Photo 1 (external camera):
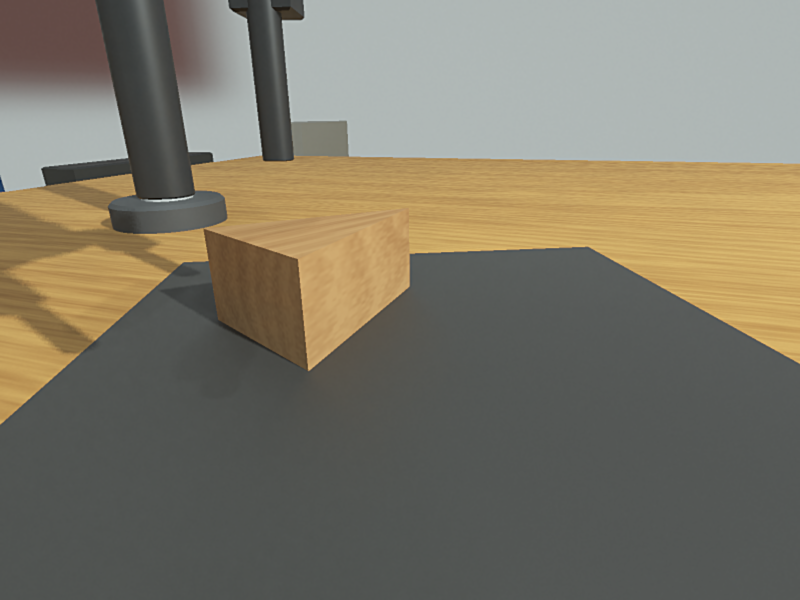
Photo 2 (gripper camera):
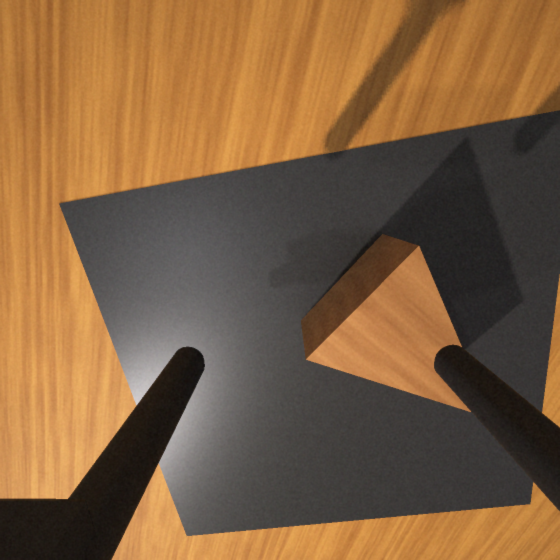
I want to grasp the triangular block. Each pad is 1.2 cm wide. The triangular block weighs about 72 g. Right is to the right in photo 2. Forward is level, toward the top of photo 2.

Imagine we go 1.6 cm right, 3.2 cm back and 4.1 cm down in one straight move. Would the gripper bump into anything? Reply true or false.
true
